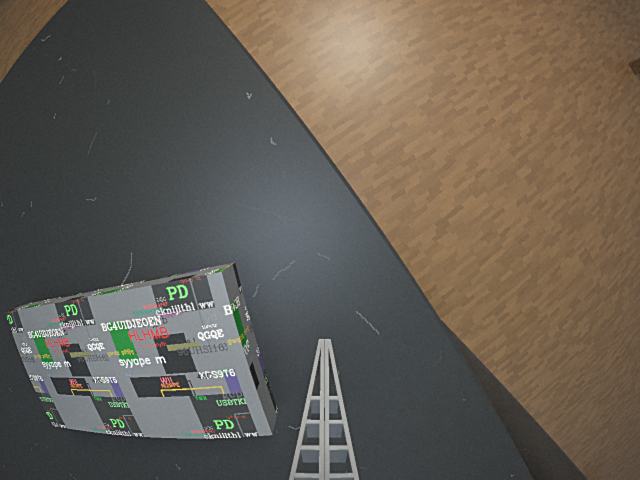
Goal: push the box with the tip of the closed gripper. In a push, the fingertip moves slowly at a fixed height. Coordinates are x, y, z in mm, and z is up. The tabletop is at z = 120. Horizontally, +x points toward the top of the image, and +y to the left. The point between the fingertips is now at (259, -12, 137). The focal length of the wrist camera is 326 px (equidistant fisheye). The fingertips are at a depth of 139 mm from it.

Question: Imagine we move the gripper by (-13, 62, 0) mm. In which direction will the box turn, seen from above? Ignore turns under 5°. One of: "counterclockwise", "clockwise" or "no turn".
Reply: no turn

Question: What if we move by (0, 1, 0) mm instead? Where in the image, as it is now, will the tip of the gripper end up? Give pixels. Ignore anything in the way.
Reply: (323, 344)

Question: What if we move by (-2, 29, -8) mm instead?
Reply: (264, 340)

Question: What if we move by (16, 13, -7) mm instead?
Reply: (296, 305)

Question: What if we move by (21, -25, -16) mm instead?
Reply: (378, 288)

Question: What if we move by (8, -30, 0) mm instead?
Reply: (392, 326)

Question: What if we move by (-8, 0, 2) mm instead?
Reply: (324, 362)
